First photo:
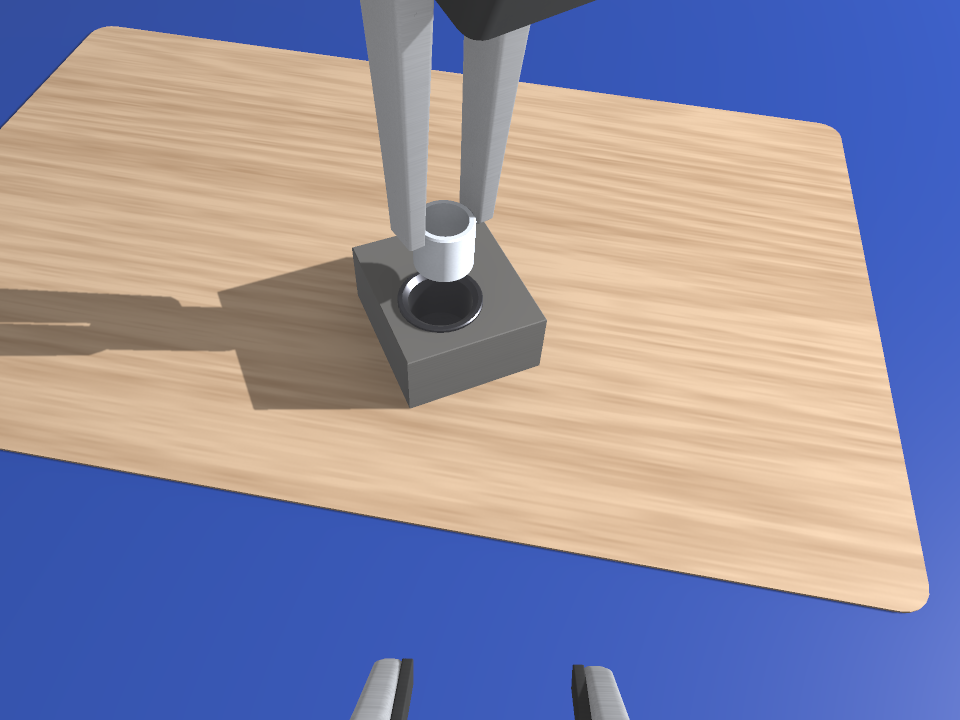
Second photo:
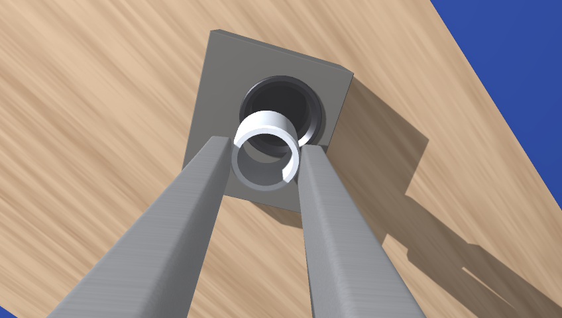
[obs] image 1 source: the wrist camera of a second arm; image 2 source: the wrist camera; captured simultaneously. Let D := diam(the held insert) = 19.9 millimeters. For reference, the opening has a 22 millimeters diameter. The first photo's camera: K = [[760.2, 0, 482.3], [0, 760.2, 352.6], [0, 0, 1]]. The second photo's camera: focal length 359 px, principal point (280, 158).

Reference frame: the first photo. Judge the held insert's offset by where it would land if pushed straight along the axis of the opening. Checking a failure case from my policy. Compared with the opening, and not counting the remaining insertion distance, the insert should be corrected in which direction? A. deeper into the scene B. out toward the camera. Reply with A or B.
B
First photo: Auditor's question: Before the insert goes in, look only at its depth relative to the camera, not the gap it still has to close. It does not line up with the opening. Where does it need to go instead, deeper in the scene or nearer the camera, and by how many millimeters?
Nearer the camera, 7 mm
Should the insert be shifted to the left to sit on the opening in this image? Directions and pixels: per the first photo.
Yes
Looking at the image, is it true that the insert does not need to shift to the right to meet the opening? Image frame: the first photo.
Yes
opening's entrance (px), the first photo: (440, 297)
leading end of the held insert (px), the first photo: (443, 260)
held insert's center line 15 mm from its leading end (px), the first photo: (444, 226)
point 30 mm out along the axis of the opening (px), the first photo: (440, 231)
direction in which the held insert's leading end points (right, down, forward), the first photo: [-0.06, 0.62, 0.78]
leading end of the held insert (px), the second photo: (266, 140)
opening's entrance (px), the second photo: (280, 118)
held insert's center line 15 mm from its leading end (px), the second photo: (265, 156)
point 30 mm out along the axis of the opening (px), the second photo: (284, 146)
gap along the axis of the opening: 11 mm
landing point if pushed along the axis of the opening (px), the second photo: (266, 131)
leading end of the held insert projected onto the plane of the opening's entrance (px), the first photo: (443, 282)
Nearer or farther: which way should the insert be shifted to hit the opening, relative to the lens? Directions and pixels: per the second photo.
Nearer
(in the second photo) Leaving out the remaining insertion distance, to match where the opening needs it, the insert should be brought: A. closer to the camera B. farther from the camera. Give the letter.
A
